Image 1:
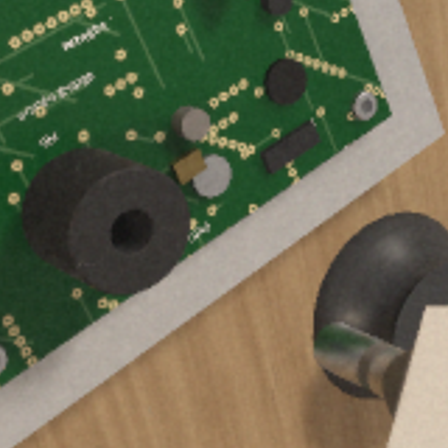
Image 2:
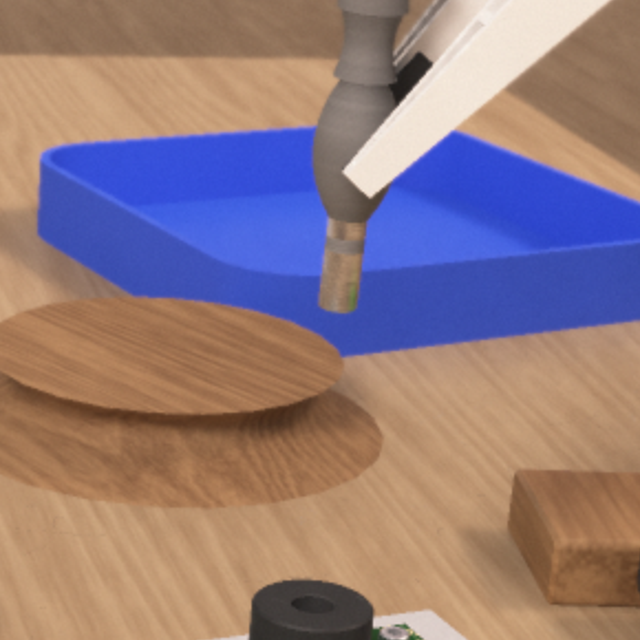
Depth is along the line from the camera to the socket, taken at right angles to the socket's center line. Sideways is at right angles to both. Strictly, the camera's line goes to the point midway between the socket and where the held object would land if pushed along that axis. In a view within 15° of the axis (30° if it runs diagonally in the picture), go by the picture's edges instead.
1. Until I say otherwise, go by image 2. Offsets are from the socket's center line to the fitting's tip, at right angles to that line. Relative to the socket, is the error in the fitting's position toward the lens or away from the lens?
Away from the lens
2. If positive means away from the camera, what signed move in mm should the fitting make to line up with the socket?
-3 mm
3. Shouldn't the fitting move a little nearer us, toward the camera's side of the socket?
Yes
